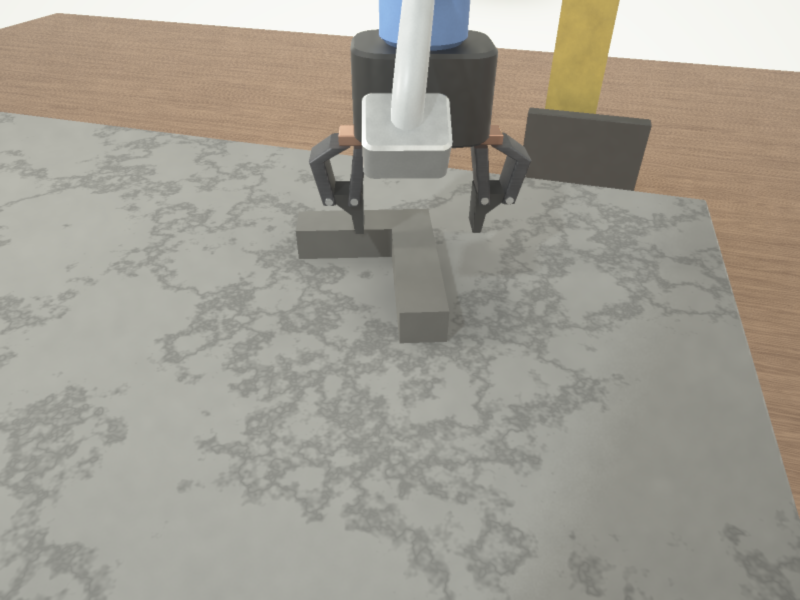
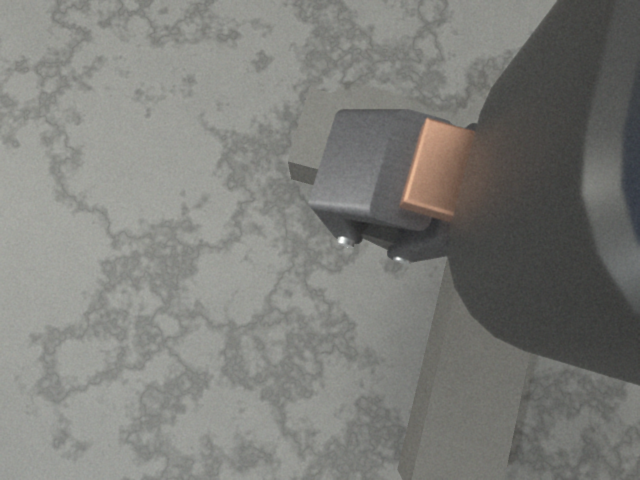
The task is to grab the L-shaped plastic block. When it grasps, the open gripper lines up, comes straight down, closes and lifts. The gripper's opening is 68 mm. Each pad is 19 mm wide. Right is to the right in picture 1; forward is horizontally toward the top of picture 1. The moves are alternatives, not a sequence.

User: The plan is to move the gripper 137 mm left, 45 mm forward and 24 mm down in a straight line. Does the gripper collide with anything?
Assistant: Yes

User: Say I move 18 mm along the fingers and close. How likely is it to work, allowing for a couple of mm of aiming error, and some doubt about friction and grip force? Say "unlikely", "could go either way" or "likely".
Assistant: likely

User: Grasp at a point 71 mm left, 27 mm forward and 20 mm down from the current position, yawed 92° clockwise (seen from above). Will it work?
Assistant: Yes

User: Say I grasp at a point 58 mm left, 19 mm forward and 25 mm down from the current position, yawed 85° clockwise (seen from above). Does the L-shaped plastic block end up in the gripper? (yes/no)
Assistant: yes

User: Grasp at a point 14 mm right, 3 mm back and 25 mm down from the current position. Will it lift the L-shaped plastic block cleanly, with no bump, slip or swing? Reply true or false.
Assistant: true

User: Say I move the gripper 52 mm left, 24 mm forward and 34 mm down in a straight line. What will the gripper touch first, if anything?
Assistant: The L-shaped plastic block

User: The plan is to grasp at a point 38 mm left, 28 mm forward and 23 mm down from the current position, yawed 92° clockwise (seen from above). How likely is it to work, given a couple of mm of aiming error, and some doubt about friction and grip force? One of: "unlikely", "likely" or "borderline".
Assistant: likely

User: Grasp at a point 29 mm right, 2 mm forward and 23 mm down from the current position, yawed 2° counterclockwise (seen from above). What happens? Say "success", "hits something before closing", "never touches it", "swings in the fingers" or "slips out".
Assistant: hits something before closing
